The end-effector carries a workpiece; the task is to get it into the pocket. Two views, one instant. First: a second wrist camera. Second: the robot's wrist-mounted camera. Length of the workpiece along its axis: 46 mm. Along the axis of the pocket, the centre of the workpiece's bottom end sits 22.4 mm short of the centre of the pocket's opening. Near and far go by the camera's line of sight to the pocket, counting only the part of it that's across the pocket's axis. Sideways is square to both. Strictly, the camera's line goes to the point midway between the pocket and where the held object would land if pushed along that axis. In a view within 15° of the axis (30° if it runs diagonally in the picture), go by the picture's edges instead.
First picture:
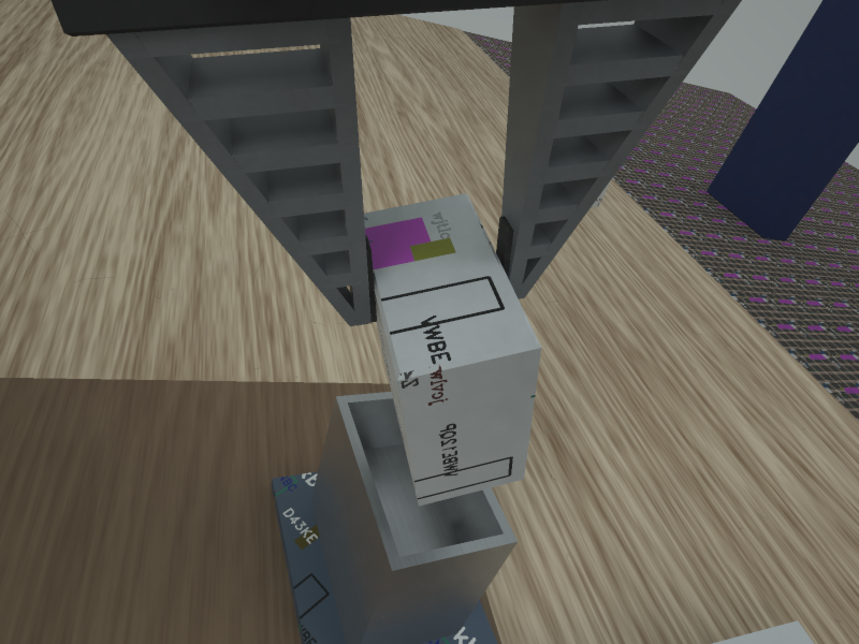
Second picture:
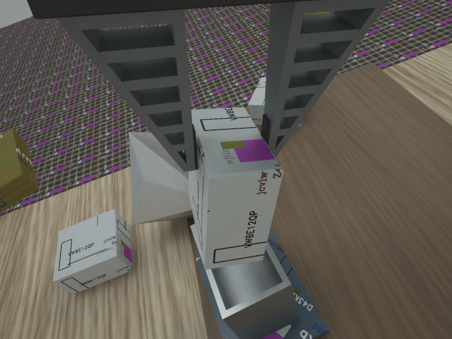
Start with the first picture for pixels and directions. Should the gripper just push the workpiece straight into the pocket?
No. Tilt the workpiece's top 14.2° right and 15.6° to the far side, pivoting on its lower end. Roll it 6.5° counterclockwise, as seen from its top. Then slide it straight in.

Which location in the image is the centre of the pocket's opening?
(420, 464)

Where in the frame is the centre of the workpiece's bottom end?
(446, 412)

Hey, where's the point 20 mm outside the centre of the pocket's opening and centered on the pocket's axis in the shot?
(441, 413)

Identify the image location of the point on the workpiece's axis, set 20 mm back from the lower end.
(443, 361)

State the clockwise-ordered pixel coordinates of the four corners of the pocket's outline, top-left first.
(347, 402), (436, 394), (503, 533), (399, 557)

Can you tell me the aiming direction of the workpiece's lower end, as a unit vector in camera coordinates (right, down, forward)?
[0.06, 0.66, 0.75]

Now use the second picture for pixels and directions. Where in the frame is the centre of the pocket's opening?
(235, 252)

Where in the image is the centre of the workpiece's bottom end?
(221, 225)

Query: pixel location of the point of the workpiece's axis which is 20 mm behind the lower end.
(225, 191)

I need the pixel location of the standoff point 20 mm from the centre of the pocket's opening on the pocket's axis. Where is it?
(224, 231)

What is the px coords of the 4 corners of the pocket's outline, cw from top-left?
(195, 227), (242, 205), (283, 281), (226, 310)

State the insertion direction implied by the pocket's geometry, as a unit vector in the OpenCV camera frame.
[0.25, 0.65, 0.72]

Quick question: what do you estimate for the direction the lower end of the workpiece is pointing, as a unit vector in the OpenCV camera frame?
[-0.07, 0.79, 0.61]

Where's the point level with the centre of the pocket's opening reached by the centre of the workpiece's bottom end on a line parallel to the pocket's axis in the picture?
(233, 248)

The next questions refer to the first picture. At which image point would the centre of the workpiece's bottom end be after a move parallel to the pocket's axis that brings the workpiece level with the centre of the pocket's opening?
(423, 470)

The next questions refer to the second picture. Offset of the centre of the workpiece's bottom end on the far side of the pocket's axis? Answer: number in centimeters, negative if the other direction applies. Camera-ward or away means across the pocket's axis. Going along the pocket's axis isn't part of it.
0.20
